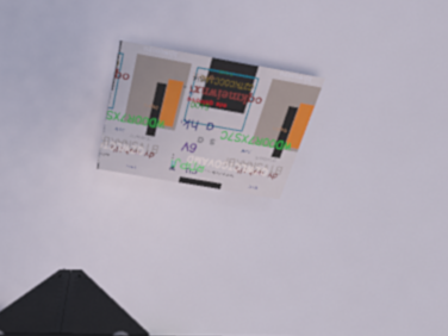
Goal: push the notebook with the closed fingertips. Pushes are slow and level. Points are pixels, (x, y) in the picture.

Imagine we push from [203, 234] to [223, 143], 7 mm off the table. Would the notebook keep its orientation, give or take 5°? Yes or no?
No
